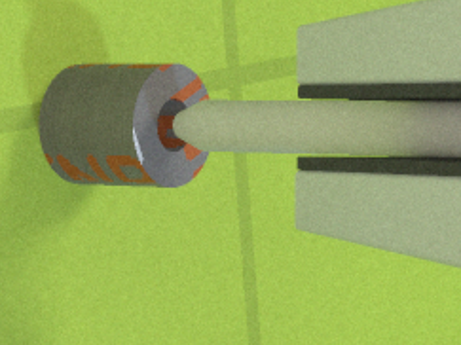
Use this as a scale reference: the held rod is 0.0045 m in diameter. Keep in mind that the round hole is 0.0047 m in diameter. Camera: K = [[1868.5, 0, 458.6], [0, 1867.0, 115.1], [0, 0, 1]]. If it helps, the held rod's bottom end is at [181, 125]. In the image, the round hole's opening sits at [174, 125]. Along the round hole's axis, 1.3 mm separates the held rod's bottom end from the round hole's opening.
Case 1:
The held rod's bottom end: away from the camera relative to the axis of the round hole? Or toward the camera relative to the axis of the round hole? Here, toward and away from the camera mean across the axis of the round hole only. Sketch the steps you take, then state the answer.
Tip at [181, 125], round hole at [174, 125]
Gap along the axis ≈ 1.3 mm
Pushed straight in, it lands at [169, 125]
Its miss has a component of 4.5 px toward the camera
Scale that way ≈ 7.37 px/mm
Offset = 4.5 / 7.37 = 0.6 mm
Answer: toward

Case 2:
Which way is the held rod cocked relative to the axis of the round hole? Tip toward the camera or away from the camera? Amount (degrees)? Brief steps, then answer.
Tip at [181, 125]
20 mm back along its center line: [370, 128]
If it were straight, that would be at [372, 127]
The difference has a component of 2.2 px toward the camera
At about 6.8 px/mm, that's 2.2 / 6.8 = 0.3 mm
Its back end leans asin(0.3 / 20) = 1° that way, so its tip points away from the camera
Answer: away, 1 degree
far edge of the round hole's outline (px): [191, 125]
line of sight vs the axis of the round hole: 50 degrees
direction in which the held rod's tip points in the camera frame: [-0.85, -0.01, 0.53]
